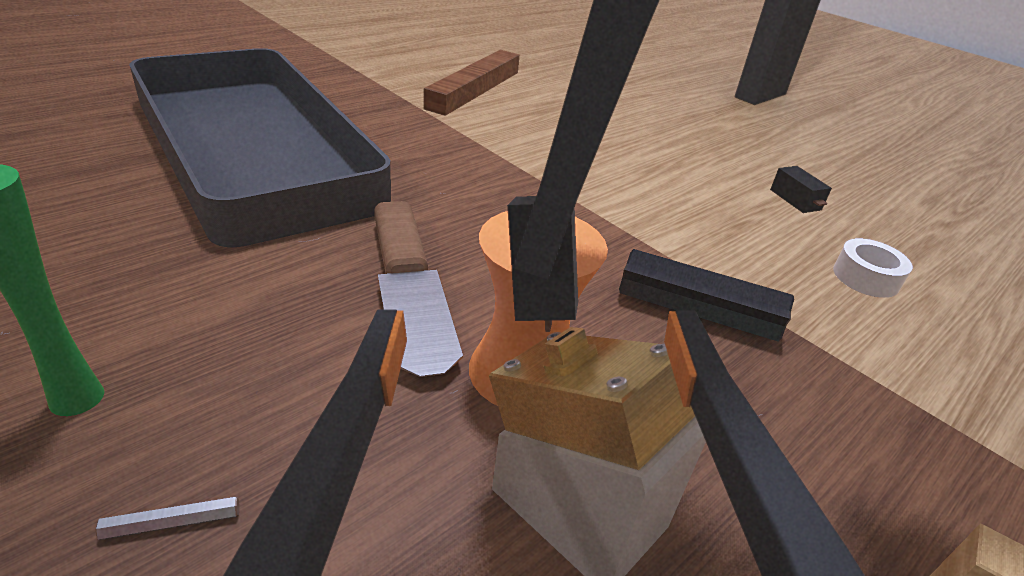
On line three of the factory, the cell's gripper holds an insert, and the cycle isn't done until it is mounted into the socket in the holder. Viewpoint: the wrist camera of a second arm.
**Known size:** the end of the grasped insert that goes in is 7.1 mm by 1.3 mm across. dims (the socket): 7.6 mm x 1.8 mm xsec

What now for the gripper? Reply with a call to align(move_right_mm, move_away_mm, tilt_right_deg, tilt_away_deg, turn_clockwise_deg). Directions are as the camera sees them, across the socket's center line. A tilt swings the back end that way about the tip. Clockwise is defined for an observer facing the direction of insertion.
align(3.7, 1.8, -12, 0, 38)

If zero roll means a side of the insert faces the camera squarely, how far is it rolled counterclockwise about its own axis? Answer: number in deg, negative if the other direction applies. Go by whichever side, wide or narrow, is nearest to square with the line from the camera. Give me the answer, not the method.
-6.1

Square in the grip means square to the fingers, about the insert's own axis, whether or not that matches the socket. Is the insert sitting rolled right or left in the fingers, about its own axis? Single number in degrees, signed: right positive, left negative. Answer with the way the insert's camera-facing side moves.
-1.6

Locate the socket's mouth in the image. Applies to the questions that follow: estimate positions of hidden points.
[564, 336]

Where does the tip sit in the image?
[548, 328]

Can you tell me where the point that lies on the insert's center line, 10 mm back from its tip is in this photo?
[546, 293]

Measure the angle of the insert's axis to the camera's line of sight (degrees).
70.7 deg

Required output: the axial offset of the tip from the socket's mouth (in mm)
4.3 mm

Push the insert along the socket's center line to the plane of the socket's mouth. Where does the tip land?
[552, 341]
